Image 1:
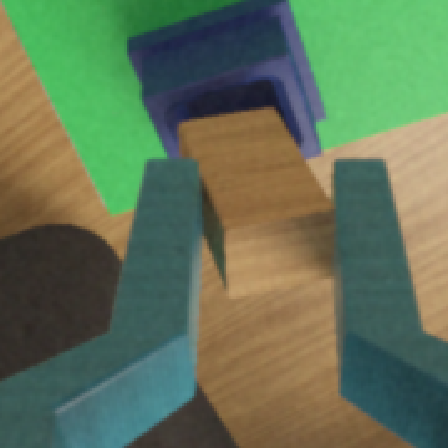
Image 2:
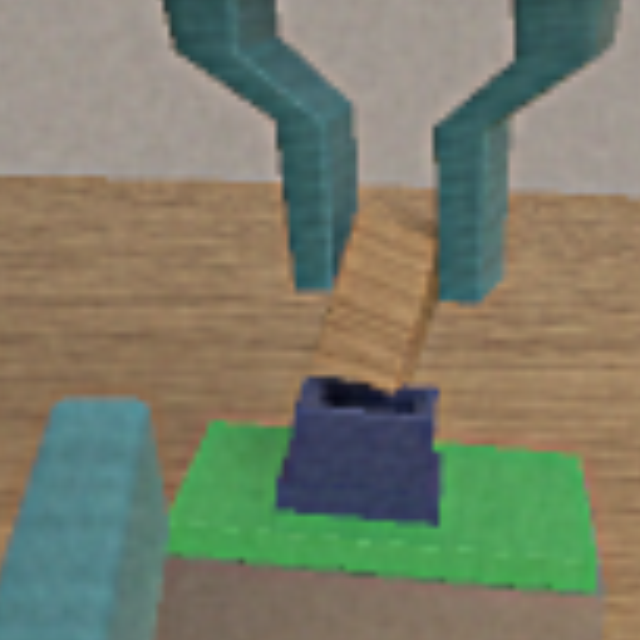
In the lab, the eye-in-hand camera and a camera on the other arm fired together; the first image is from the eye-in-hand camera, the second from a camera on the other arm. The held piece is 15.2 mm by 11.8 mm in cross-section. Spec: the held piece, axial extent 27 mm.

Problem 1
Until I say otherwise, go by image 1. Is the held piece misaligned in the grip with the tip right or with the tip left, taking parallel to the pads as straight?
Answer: Left
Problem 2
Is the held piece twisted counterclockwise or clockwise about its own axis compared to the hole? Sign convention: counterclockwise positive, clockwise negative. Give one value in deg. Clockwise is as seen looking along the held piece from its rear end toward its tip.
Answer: -17
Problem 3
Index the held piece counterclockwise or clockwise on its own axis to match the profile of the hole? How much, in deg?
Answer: Counterclockwise, 17°
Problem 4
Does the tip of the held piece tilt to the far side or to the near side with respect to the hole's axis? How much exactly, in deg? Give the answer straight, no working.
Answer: Far side, 1°
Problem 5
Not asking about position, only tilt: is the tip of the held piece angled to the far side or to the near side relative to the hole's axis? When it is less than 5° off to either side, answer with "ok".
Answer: ok
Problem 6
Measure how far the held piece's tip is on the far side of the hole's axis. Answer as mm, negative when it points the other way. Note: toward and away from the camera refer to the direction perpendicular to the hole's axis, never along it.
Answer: 0
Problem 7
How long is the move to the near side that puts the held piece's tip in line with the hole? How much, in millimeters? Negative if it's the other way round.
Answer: 0
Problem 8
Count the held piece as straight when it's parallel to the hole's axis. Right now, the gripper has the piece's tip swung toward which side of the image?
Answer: Left
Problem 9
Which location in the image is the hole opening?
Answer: [234, 129]
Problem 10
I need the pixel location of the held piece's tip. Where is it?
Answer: [228, 147]
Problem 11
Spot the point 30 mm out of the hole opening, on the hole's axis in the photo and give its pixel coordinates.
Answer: [249, 254]
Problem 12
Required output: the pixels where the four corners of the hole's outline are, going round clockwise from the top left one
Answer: [172, 112], [271, 81], [294, 145], [199, 174]
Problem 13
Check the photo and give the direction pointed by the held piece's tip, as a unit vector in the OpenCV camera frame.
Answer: [-0.31, -0.54, 0.78]
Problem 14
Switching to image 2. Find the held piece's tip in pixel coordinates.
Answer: [362, 369]
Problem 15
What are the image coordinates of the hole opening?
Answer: [368, 396]
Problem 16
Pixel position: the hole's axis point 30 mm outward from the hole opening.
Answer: [383, 223]
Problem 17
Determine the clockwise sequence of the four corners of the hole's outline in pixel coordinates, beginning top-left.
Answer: [324, 381], [416, 390], [413, 411], [318, 402]
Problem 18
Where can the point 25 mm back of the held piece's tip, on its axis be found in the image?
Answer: [405, 232]
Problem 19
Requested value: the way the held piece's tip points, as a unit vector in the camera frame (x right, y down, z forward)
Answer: [-0.31, 0.90, 0.30]
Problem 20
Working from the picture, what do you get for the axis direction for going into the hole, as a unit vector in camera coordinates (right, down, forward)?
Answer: [-0.11, 0.95, 0.29]
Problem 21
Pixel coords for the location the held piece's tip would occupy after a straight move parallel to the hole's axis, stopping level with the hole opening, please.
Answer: [360, 395]
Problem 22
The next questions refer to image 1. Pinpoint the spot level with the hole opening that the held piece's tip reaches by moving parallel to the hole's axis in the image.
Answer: [226, 131]
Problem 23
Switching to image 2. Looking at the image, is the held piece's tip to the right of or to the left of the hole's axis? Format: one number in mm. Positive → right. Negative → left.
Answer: -1
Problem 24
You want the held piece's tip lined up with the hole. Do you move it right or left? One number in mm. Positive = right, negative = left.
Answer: +1
